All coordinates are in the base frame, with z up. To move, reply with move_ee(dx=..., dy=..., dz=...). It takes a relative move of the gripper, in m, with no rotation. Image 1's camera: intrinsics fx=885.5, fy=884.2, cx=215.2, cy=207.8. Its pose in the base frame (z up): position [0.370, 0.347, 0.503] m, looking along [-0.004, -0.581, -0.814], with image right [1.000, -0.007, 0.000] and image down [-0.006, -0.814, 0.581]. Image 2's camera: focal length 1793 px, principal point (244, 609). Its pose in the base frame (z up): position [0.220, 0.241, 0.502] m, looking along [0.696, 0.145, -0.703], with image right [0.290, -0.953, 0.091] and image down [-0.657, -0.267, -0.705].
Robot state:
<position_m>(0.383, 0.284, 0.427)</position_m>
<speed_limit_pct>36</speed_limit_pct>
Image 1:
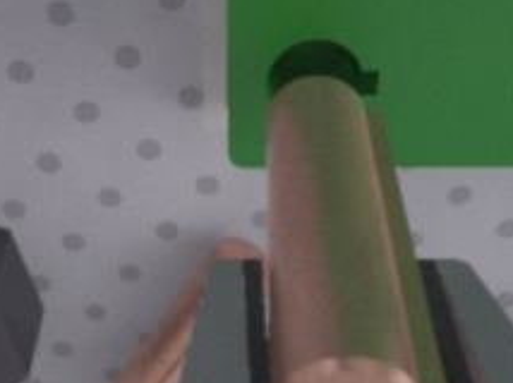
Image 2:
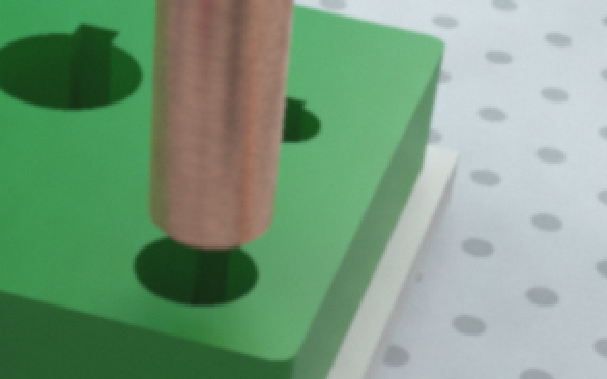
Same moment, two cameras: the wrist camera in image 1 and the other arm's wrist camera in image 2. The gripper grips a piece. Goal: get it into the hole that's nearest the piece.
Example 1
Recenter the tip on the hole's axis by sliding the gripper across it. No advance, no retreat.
move_ee(dx=0.001, dy=0.001, dz=0.000)
